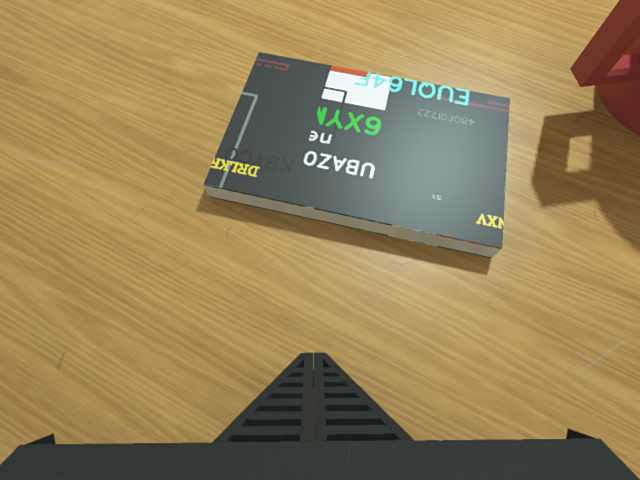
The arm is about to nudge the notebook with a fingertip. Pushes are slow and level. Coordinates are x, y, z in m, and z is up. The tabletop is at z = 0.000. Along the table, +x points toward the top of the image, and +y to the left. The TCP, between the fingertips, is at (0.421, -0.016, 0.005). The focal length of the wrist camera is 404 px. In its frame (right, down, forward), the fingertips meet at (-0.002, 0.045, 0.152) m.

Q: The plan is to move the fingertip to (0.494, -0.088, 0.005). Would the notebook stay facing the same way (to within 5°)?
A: No.

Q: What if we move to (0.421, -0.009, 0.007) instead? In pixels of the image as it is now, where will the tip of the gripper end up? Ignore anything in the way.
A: (293, 359)

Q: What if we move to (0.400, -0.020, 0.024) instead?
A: (324, 418)

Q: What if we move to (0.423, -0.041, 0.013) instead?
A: (382, 351)
